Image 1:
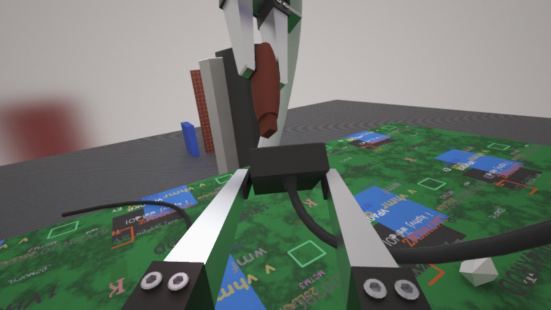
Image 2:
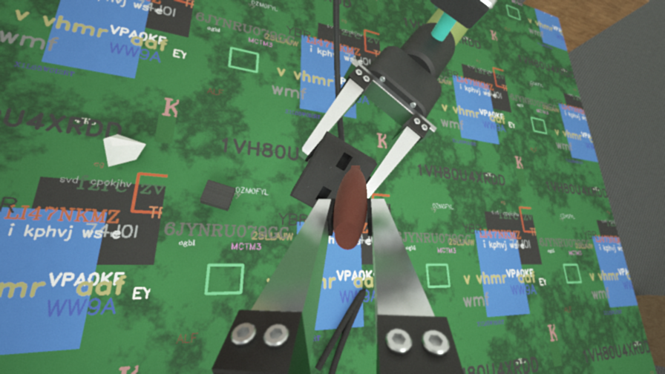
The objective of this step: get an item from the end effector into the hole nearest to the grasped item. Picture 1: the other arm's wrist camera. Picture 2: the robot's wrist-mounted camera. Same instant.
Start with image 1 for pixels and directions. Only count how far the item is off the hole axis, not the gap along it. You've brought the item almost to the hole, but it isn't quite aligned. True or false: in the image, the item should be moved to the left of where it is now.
False
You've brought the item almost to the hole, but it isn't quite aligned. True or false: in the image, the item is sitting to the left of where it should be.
True
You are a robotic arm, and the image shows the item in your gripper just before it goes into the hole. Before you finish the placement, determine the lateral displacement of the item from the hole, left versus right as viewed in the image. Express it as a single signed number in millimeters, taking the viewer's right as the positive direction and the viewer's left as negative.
-9 mm
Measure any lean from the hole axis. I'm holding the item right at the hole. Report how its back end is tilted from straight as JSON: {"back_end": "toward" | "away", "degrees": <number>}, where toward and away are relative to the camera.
{"back_end": "away", "degrees": 10}
